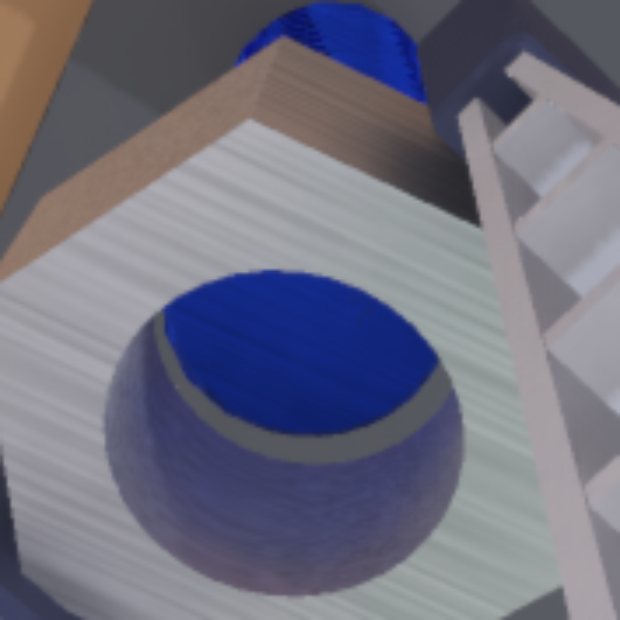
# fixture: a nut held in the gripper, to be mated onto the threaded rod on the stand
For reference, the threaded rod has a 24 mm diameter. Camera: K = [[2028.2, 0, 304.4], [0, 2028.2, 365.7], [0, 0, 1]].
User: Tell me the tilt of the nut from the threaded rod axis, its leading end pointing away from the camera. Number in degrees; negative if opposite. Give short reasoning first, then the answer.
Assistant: Leading end at (310, 321)
20 mm back along its center line: (283, 436)
If it were straight, that would be at (299, 419)
The difference has a component of 19.8 px further from the camera
At about 13.89 px/mm, that's 19.8 / 13.89 = 1.4 mm
Its back end leans asin(1.4 / 20) = 4° that way, so its leading end points nearer to the camera
Answer: -4
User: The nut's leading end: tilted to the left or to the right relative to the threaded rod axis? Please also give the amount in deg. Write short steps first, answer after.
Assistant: Leading end at (310, 321)
20 mm back along its center line: (283, 436)
If it were straight, that would be at (299, 419)
The difference has a component of 13.6 px to the left
At about 14.99 px/mm, that's 13.6 / 14.99 = 0.9 mm
Its back end leans asin(0.9 / 20) = 3° that way, so its leading end points to the right
Answer: right, 3°
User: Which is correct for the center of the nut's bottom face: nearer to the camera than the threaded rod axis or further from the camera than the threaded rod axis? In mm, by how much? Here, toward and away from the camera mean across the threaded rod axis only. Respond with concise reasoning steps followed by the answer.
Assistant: Leading end at (310, 321), threaded rod at (308, 305)
Gap along the axis ≈ 6.2 mm
Pushed straight on, it lands at (313, 295)
Its miss has a component of 10.0 px nearer to the camera
Scale that way ≈ 12.05 px/mm
Offset = 10.0 / 12.05 = 0.8 mm
Answer: nearer, 0.8 mm
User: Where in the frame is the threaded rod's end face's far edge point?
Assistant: (293, 431)
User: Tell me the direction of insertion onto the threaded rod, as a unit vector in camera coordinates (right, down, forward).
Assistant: [0.04, -0.35, 0.94]
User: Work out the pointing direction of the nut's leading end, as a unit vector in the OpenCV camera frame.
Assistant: [0.09, -0.41, 0.91]
